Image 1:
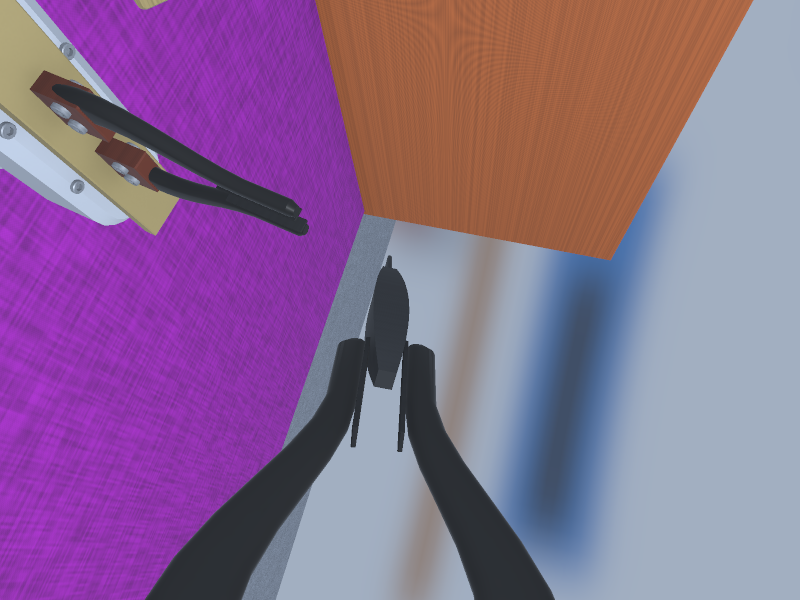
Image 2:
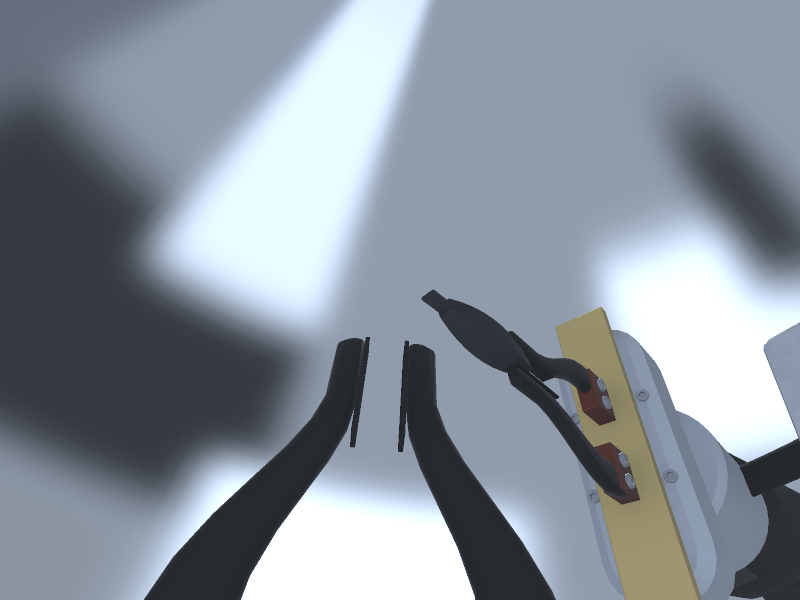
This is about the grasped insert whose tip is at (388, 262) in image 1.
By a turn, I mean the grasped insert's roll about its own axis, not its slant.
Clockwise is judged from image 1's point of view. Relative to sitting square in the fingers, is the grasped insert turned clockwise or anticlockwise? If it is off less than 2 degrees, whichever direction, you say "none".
clockwise

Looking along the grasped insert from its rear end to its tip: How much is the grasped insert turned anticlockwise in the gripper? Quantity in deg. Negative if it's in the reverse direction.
-8.5
